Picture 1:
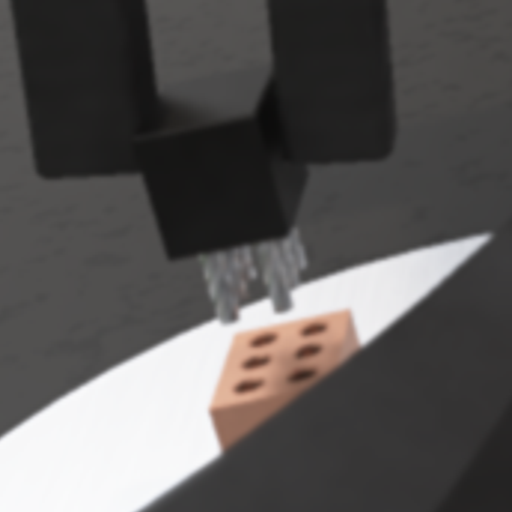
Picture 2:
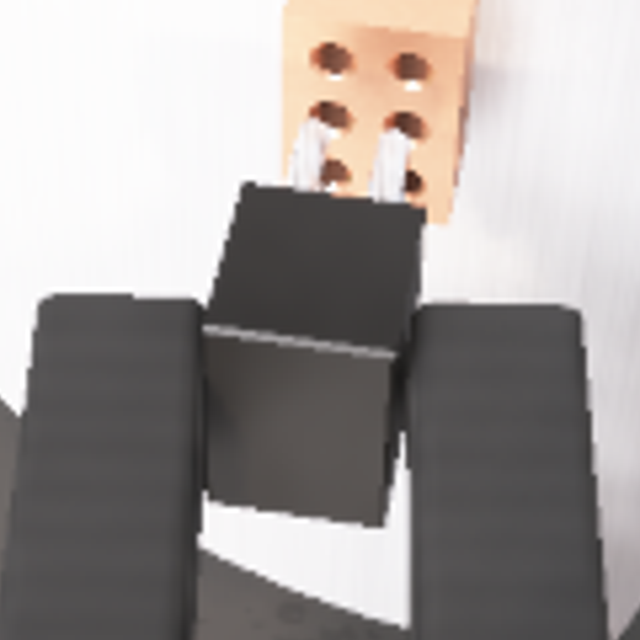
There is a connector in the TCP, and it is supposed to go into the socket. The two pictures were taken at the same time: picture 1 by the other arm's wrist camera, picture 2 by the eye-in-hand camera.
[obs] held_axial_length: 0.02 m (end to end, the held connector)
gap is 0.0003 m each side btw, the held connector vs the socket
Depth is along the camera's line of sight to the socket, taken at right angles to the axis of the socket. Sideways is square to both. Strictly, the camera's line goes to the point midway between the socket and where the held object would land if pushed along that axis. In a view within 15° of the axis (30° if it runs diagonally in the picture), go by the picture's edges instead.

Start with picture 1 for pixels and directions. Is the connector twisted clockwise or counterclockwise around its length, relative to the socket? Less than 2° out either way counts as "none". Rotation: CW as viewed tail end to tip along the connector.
none
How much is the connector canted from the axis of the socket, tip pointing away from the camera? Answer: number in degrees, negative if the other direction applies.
0
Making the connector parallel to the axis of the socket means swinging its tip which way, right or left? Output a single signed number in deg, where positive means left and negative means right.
0
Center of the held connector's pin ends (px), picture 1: [264, 293]
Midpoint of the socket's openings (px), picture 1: [282, 356]
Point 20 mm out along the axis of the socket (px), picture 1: [227, 170]
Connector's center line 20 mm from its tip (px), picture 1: [209, 102]
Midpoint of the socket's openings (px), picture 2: [368, 124]
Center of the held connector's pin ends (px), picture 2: [352, 194]
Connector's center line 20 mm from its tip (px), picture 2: [297, 428]
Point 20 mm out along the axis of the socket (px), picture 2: [316, 343]
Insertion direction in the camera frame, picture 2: [0.17, -0.72, 0.67]
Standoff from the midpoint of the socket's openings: 7 mm
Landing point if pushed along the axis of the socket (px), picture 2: [369, 124]
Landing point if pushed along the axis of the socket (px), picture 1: [282, 355]
